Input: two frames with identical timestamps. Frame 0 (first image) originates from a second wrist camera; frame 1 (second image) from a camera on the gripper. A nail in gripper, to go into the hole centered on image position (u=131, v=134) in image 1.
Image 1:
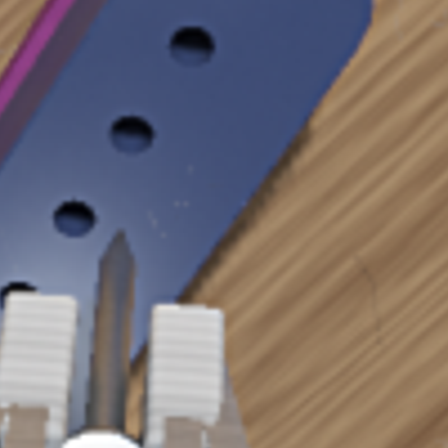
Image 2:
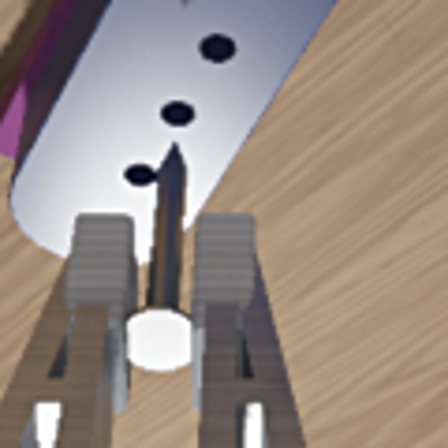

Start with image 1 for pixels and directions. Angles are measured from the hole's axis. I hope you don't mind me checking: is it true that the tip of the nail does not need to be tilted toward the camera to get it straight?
Yes

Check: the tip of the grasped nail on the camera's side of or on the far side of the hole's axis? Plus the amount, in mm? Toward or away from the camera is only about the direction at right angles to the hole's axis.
5 mm to the far side

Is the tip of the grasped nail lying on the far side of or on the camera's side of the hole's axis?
Far side
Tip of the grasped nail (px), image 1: (120, 230)
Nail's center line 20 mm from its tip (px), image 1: (110, 355)
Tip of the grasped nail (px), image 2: (175, 142)
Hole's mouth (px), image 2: (177, 114)
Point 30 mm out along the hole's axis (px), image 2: (166, 280)
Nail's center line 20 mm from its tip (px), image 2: (167, 246)
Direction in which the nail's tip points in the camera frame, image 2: [0.00, -0.52, 0.85]
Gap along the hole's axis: 12 mm
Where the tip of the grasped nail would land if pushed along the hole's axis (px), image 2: (179, 83)
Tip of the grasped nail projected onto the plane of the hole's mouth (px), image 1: (124, 176)

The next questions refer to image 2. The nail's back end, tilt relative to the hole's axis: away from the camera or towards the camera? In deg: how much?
6° towards

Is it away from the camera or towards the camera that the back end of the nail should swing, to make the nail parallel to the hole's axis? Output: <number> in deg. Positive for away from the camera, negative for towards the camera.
6
